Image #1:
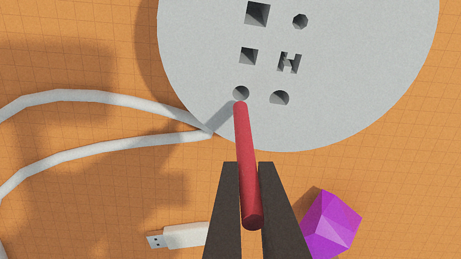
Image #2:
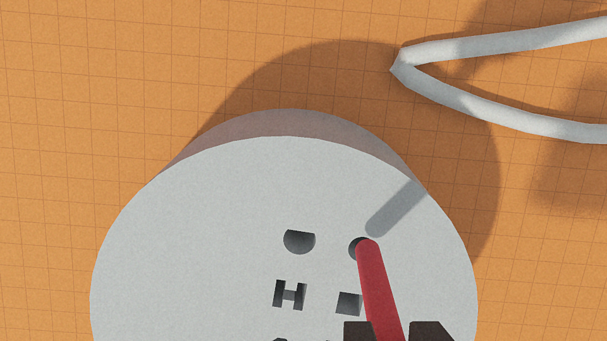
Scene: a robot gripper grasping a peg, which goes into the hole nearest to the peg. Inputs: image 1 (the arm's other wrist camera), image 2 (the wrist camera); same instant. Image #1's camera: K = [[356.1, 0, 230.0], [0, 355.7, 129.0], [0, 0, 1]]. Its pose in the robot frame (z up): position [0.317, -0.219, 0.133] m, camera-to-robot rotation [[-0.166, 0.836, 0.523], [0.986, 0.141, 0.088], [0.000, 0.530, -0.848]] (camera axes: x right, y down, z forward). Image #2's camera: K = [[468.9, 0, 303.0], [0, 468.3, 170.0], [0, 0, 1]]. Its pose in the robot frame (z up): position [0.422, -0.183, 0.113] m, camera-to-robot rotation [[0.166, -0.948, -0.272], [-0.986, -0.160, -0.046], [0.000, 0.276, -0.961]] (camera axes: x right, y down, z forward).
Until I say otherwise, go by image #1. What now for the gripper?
Move the peg 0.6 mm to the right and 2.7 mm toward the viewer. Then push it straight in.
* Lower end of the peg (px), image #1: [240, 107]
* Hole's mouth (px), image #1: [240, 93]
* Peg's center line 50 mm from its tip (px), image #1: [250, 200]
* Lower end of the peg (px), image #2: [367, 250]
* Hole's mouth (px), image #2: [361, 249]
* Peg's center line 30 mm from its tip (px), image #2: [385, 331]
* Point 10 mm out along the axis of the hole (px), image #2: [367, 269]
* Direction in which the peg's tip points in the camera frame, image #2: [0.03, -0.28, 0.96]
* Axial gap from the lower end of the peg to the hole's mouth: 6.2 mm
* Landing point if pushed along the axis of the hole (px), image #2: [363, 238]
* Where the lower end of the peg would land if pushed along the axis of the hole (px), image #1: [239, 99]
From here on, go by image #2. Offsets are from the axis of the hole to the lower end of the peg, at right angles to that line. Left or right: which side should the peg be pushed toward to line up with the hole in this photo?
left
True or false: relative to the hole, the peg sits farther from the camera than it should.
False
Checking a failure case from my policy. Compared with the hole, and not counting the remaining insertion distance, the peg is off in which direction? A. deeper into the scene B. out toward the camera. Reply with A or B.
B
